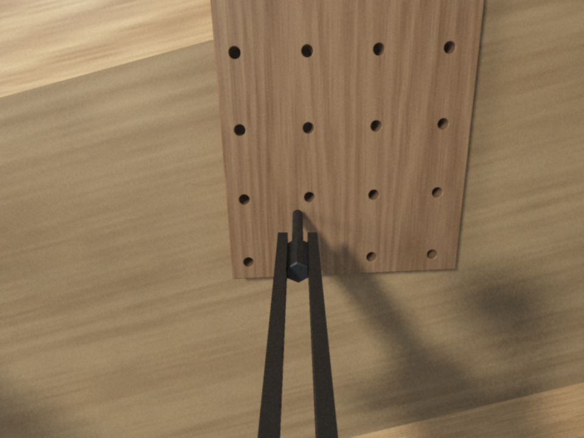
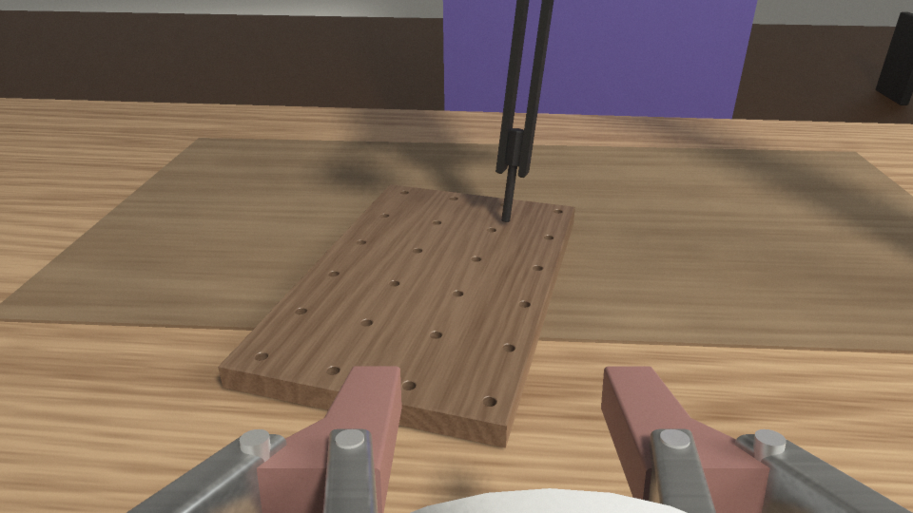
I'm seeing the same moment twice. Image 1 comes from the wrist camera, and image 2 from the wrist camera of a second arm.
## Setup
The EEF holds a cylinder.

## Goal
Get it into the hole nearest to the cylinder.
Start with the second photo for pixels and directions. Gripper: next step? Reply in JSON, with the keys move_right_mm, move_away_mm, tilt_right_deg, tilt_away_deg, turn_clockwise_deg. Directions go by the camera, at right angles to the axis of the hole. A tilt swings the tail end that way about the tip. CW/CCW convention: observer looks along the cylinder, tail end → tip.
{"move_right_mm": -7.4, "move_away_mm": -5.7, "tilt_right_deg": -5, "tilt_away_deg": -8, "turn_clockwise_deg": 0}

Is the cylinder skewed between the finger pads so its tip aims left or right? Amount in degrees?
0°

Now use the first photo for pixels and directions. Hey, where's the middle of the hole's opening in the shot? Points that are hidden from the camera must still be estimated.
[309, 197]

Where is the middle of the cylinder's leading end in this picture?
[297, 213]

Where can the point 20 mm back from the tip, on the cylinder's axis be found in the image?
[297, 233]

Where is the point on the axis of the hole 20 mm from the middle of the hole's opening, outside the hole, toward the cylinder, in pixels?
[313, 208]

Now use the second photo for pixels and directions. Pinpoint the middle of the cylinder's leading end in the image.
[505, 220]

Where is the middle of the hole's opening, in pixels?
[491, 229]

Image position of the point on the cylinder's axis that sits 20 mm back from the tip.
[510, 185]

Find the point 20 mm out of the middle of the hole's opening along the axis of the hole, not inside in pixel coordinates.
[492, 195]

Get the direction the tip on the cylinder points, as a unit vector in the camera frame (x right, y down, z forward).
[-0.10, 0.92, 0.39]

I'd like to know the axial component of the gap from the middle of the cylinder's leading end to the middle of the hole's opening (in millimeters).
3

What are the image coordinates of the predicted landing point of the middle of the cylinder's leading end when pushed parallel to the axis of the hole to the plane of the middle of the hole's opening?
[505, 225]

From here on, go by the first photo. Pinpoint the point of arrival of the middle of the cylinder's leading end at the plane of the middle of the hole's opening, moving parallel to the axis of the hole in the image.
[297, 212]

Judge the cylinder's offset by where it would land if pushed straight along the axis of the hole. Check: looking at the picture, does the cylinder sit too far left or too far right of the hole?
Too far left

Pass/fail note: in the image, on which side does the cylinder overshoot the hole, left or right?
Left
